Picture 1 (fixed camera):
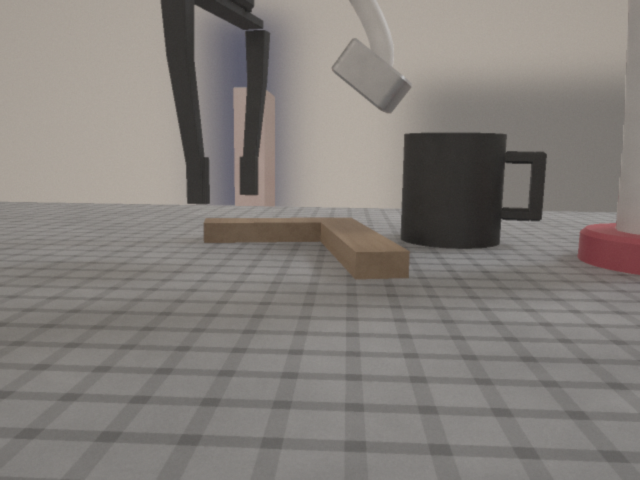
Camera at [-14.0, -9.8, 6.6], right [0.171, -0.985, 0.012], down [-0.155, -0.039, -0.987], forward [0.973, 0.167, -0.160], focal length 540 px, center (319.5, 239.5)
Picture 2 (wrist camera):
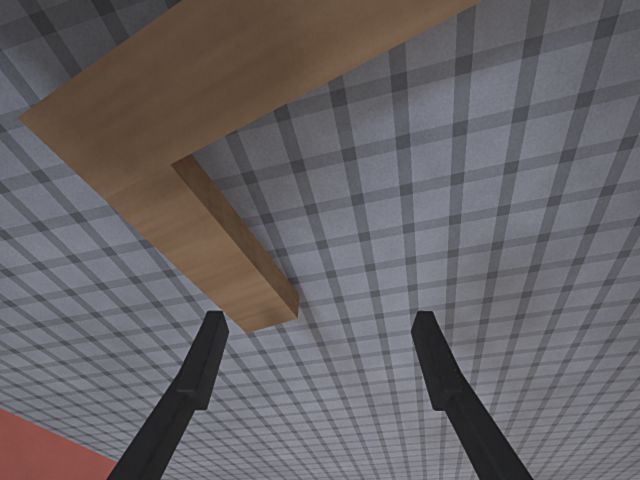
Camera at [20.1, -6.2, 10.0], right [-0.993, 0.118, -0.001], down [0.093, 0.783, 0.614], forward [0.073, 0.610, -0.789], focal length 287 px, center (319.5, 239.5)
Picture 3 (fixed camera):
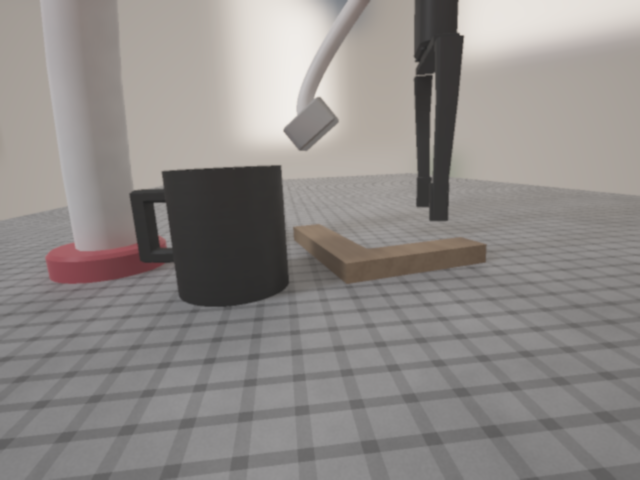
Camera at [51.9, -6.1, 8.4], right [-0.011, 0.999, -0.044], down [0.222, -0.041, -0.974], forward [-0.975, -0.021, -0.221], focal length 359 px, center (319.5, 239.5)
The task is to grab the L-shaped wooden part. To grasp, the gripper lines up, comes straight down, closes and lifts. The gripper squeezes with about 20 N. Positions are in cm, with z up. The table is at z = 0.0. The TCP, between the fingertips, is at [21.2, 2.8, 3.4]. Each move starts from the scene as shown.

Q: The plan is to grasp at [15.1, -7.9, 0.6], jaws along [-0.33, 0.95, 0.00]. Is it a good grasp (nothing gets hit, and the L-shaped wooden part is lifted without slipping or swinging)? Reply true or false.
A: true

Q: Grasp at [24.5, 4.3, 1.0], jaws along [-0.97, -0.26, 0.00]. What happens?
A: It's held firmly, and lifts cleanly.

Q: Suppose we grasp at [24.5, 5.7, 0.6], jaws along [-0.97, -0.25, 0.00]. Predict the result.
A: It's held firmly, and lifts cleanly.

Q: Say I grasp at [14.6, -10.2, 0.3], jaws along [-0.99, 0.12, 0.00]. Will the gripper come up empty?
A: Yes.

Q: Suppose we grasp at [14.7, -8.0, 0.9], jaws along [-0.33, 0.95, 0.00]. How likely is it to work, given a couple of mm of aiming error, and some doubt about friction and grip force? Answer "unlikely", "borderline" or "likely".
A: likely

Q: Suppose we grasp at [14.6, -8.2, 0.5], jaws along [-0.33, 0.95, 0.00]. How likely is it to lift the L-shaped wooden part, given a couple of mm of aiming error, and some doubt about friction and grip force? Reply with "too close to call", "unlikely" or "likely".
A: likely

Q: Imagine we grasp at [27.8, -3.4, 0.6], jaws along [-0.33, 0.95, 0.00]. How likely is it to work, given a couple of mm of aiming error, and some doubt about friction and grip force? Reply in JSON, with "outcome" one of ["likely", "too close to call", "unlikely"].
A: {"outcome": "unlikely"}

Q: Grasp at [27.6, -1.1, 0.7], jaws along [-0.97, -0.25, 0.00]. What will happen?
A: The body of the gripper hits the mug on the way in.

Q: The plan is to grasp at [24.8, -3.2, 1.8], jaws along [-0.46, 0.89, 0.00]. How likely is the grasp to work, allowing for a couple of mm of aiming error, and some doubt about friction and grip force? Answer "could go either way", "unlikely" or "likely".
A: unlikely

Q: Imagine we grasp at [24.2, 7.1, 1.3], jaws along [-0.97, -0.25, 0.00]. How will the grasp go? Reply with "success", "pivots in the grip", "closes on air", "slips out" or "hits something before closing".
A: closes on air
